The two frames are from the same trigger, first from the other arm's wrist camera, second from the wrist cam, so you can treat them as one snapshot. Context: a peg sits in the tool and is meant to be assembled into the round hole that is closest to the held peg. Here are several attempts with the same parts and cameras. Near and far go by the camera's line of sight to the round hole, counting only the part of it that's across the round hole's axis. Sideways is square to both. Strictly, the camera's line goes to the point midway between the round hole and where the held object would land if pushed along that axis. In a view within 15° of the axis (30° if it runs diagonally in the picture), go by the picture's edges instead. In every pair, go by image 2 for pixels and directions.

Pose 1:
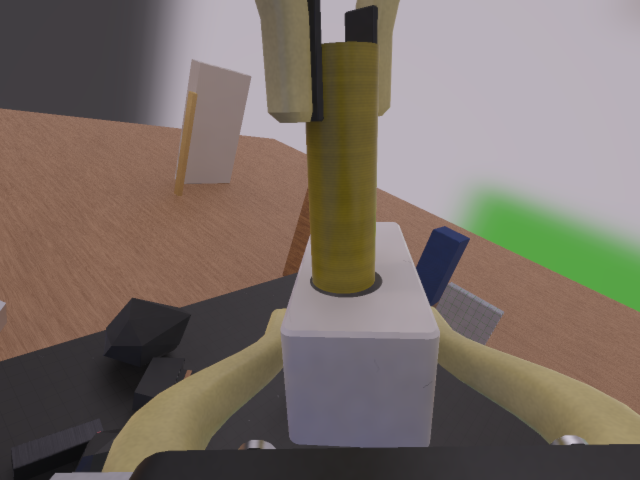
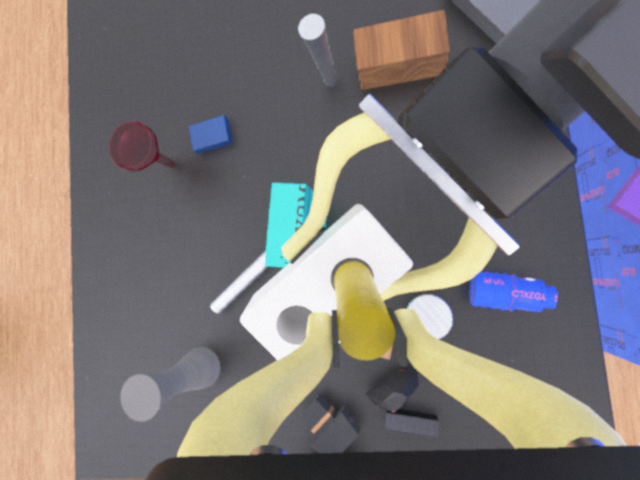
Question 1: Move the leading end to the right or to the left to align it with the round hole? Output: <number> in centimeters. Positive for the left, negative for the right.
0.03

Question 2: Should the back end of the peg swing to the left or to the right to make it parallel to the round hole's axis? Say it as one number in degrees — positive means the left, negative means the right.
0

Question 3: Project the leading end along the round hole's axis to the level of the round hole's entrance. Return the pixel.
(353, 279)

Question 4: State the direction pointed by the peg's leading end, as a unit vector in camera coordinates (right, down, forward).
[0.02, -0.18, 0.98]

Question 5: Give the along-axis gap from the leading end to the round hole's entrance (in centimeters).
0.04

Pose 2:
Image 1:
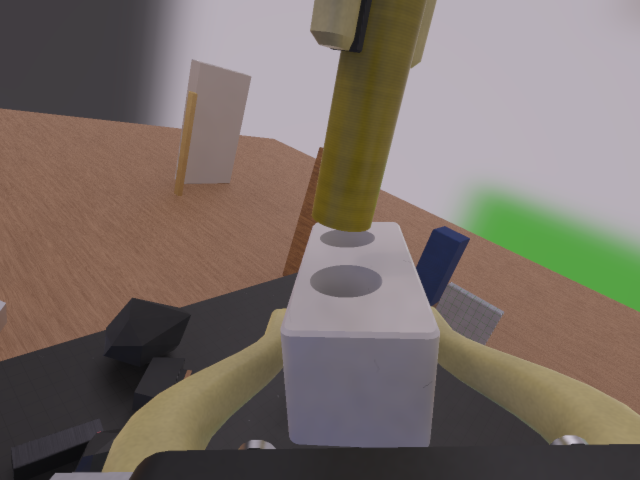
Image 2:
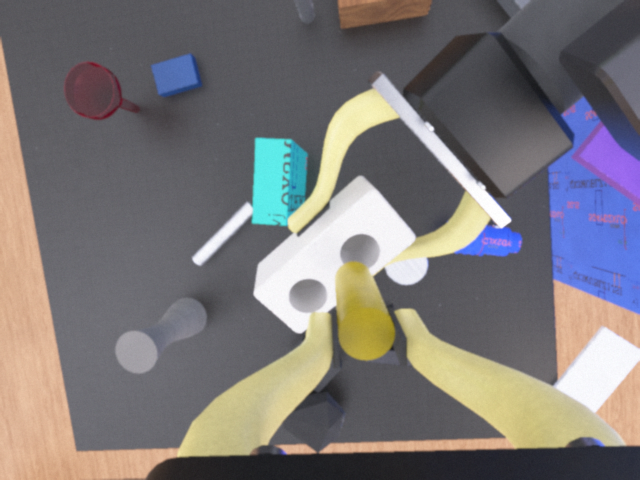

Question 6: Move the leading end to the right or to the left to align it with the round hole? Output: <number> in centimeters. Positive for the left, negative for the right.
-0.74

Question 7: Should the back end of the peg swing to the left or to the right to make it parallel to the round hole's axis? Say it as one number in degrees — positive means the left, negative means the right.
-2

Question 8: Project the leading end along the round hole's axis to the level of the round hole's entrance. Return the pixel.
(348, 266)

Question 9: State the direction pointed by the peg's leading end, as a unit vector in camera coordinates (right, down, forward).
[0.02, -0.18, 0.98]

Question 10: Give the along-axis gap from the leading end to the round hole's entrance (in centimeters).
1.36

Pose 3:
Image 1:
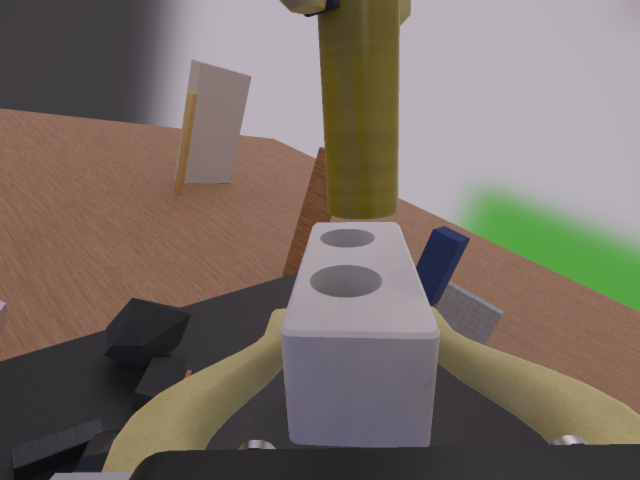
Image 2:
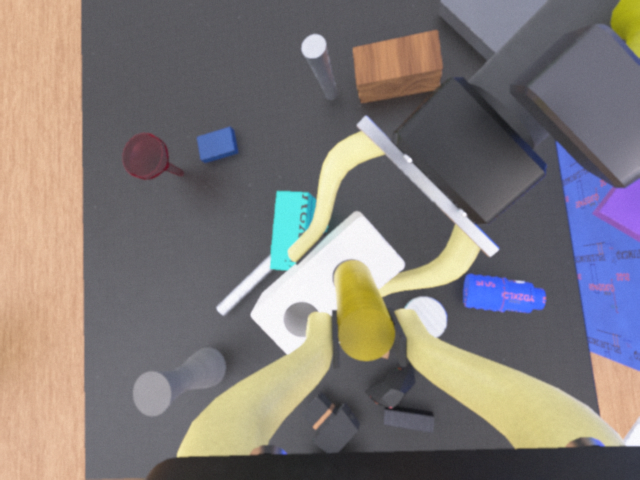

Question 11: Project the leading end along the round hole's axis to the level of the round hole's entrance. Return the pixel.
(350, 267)

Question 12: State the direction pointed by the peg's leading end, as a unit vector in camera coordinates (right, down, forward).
[0.02, -0.20, 0.98]

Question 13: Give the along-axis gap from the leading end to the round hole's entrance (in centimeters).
1.93
